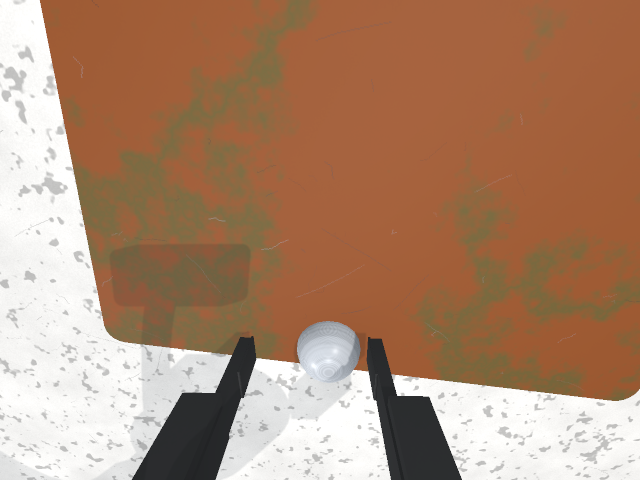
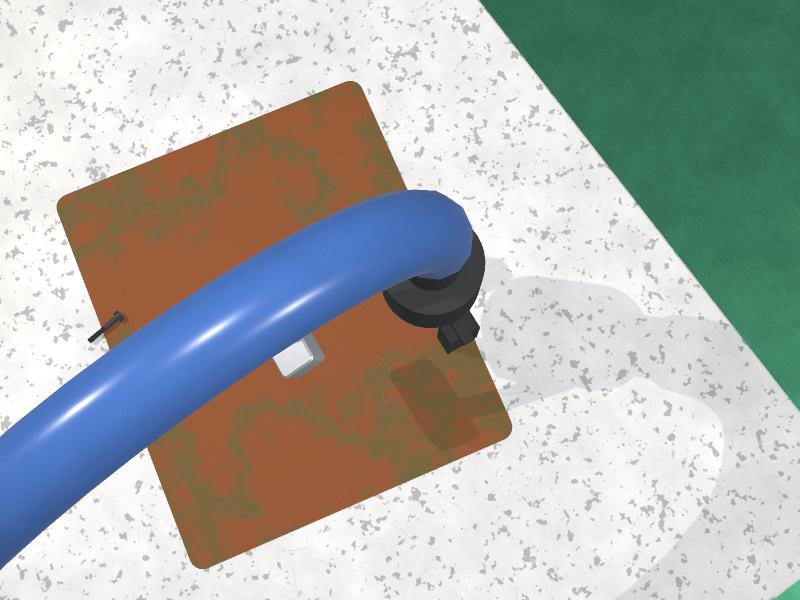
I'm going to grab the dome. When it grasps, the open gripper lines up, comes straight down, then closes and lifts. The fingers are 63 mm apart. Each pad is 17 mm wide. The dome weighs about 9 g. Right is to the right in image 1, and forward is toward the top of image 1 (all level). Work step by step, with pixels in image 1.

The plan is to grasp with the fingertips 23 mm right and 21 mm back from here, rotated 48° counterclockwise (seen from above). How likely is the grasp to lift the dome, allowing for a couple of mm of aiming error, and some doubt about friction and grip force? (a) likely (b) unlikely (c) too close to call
Open fingertips: (314, 406) and (388, 346)
Their height above the table: 12 mm
Way in: clear.
The fingers overlap it by 5 mm from their tips.
They meet a corner or a slope.
That's too steep for friction to hold.
Answer: b
